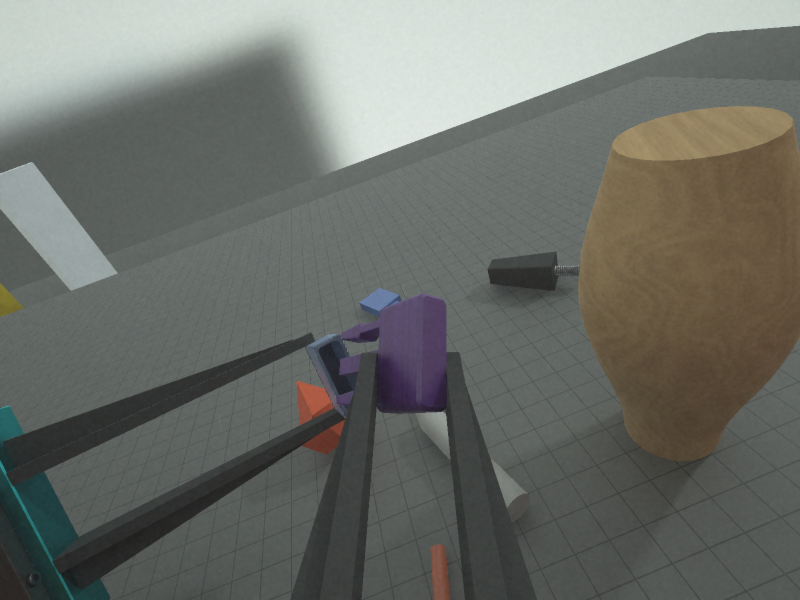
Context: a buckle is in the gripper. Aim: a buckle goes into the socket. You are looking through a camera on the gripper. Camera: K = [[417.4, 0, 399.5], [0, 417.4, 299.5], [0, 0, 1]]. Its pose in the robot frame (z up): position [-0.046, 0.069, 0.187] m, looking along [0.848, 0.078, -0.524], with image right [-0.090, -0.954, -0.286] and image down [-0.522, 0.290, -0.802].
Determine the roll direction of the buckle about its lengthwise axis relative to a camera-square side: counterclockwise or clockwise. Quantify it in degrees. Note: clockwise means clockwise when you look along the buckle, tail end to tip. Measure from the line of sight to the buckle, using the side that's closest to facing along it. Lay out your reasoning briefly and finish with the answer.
Across its tip, its midline runs from (346, 404) to (351, 334)
Square to the camera, that would run from (355, 403) to (342, 333)
So it's rolled about 17° clockwise
Answer: 17 degrees clockwise

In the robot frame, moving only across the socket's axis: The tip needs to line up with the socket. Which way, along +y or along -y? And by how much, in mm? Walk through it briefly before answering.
Move right ≈ 1.8 mm, along [0.16, -0.87, -0.46]
Move toward the bottom of the picture ≈ 4.2 mm, along [-0.60, 0.28, -0.75]
y: 1.8 × -0.87 + 4.2 × 0.28 = -0.4 mm
Answer: 0.4 mm -y

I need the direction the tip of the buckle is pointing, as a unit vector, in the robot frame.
[0.57, 0.71, -0.41]

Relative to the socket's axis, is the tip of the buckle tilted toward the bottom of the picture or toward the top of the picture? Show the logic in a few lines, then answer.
Tip at (348, 368)
30 mm back along its center line: (404, 356)
If it were straight, that would be at (370, 375)
The difference has a component of 18.0 px toward the top of the picture
At about 3.75 px/mm, that's 18.0 / 3.75 = 4.8 mm
Its tail end leans asin(4.8 / 30) = 9° that way, so its tip points toward the bottom of the picture
Answer: down

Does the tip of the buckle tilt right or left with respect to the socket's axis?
left

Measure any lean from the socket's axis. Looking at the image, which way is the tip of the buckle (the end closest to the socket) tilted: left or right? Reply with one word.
left

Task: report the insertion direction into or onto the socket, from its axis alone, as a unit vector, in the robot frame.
[0.78, 0.40, -0.48]

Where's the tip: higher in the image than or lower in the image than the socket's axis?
higher

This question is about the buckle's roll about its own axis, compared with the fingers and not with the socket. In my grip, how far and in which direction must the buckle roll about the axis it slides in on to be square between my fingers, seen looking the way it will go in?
3° counterclockwise

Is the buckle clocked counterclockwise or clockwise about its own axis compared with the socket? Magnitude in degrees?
34 degrees clockwise

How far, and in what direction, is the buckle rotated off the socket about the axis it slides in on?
34 degrees clockwise

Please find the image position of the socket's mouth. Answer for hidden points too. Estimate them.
(343, 376)

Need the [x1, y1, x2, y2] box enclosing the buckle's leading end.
[336, 332, 360, 405]

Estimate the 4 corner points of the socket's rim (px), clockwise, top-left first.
(317, 348), (337, 338), (368, 403), (348, 414)

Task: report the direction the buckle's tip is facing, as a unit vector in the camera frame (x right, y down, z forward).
[-0.61, 0.23, 0.76]

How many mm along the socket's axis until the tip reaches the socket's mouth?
Unclear when looking along the axis: probably 5 to 22 mm. A side view would help.

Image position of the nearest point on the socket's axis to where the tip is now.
(353, 381)

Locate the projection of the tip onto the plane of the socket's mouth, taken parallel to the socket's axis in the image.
(338, 365)
